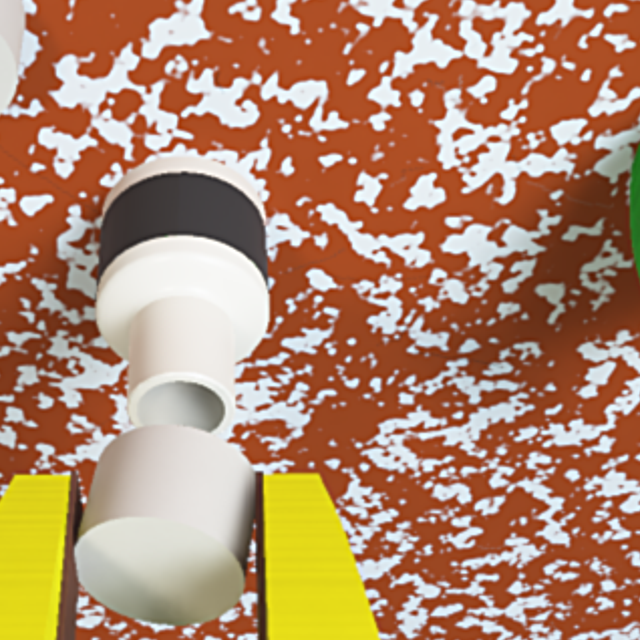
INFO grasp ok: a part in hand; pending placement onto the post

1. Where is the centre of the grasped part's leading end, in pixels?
[178, 480]
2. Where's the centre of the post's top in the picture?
[180, 411]
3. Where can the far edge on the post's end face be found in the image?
[180, 446]
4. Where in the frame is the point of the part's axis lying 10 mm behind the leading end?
[164, 545]
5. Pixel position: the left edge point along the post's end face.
[126, 410]
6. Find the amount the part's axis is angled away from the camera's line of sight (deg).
49°
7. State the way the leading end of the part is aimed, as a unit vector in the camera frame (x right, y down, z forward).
[0.15, -0.76, 0.63]
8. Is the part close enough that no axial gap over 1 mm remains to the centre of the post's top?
No
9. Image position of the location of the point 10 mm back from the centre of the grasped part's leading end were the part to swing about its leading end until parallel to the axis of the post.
[177, 549]
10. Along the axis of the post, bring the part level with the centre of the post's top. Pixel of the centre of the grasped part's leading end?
[181, 288]
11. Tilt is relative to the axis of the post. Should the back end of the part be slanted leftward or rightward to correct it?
It should be slanted rightward.
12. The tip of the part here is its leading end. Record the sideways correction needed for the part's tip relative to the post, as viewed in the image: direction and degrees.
Left, 8°
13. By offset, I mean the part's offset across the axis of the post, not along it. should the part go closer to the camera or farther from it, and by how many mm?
farther from the camera, 24.6 mm
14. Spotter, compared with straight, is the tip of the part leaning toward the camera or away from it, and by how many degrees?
Away from the camera, 3°
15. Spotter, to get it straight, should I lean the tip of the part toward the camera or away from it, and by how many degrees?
Toward the camera, 3°
